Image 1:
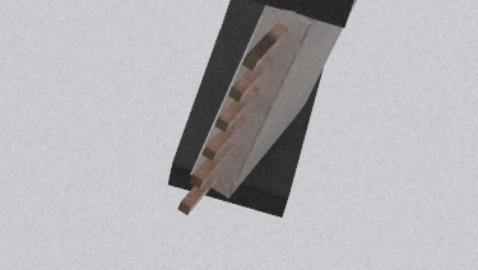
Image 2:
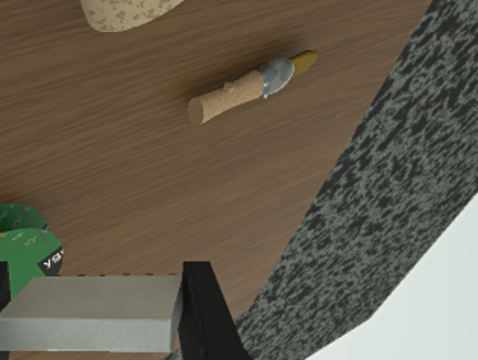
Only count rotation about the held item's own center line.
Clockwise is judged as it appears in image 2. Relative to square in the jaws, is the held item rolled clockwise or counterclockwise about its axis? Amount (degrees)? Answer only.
4 deg counterclockwise
